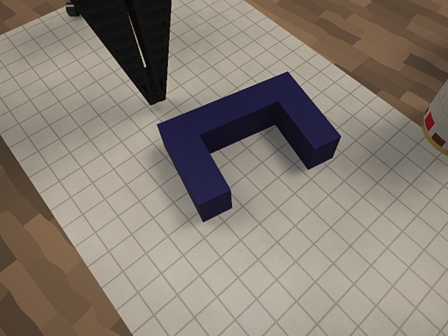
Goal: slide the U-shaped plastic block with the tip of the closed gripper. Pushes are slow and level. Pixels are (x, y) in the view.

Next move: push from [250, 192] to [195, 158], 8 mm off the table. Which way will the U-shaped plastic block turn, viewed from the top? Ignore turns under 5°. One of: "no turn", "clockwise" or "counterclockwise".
clockwise
